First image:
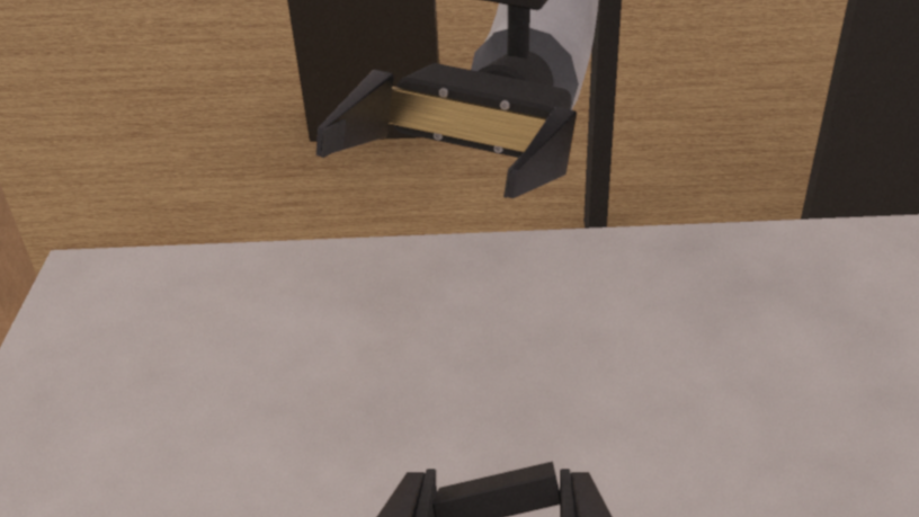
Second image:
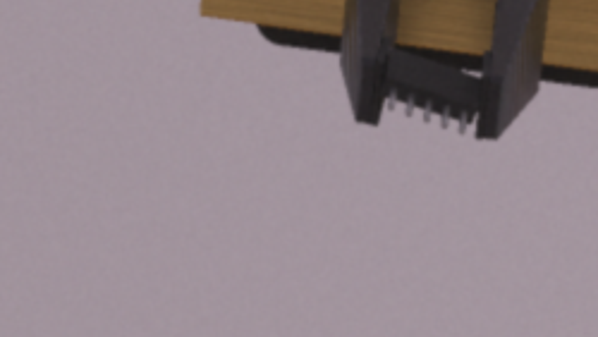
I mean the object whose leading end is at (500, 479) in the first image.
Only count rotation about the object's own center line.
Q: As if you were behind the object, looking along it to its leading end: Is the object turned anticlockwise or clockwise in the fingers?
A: Anticlockwise

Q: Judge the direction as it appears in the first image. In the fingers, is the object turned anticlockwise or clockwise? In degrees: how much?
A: Anticlockwise, 13°

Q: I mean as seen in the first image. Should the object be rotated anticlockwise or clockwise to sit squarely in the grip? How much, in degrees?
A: Clockwise, 13°

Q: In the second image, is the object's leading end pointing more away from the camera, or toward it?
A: Toward
